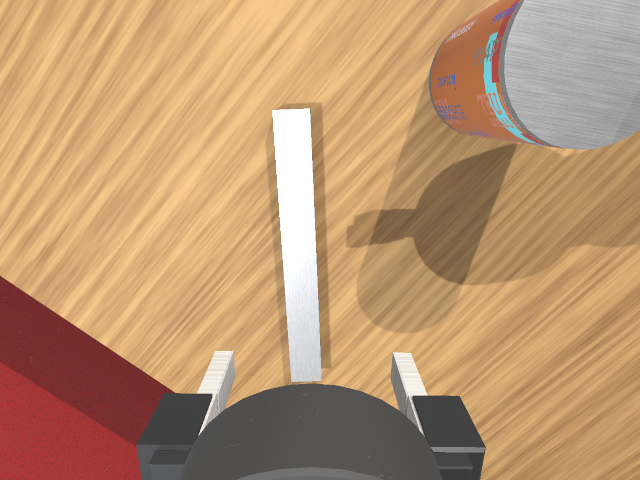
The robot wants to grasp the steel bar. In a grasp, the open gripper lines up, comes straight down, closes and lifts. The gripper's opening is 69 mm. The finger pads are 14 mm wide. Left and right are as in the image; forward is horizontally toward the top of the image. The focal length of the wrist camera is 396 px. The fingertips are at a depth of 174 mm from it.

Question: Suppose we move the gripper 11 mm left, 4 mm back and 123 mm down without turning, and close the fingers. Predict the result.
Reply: It's held firmly, and lifts cleanly.

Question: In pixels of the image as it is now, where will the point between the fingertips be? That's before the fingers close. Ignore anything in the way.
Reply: (299, 268)

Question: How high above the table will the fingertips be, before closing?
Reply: 7 mm

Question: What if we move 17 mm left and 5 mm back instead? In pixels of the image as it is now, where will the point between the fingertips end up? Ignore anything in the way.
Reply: (275, 373)

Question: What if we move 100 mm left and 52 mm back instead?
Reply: (104, 458)

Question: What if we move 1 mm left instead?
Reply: (310, 364)

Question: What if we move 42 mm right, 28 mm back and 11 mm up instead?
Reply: (409, 433)

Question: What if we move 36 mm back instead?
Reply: (313, 430)

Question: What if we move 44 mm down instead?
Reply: (313, 315)

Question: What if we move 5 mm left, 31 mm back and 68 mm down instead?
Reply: (306, 341)
